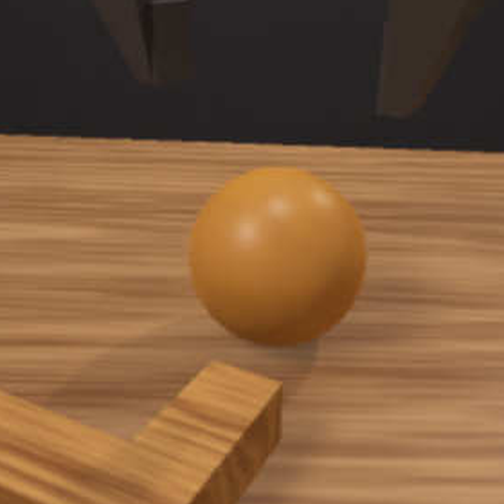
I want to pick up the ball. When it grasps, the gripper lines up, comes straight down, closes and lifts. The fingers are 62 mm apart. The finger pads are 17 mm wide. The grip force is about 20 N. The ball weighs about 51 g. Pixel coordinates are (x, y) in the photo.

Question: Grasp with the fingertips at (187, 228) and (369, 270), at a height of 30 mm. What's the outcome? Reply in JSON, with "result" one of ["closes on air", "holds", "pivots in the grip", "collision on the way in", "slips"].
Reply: {"result": "holds"}
